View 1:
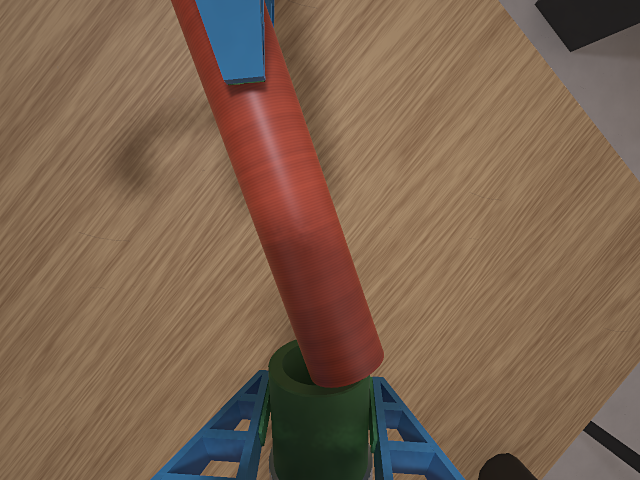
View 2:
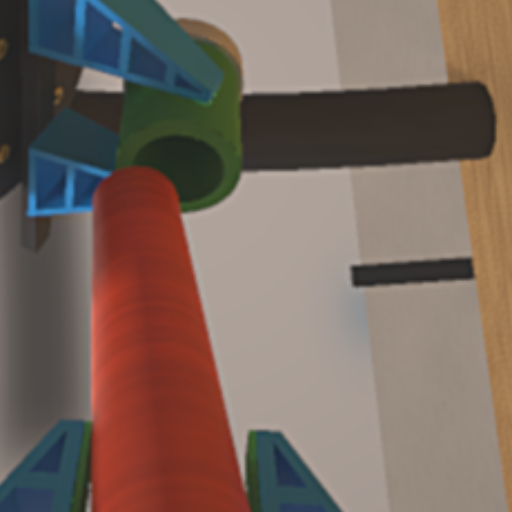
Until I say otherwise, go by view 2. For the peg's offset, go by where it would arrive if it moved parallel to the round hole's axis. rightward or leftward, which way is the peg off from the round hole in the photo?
leftward
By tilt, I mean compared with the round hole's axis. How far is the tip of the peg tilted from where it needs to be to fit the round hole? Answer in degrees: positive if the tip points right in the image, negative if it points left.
-7°
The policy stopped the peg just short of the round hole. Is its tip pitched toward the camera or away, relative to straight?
Its tip is pitched away from the camera.
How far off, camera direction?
7 mm too far from the camera.
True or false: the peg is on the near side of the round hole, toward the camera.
False
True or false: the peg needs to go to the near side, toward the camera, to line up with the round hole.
True
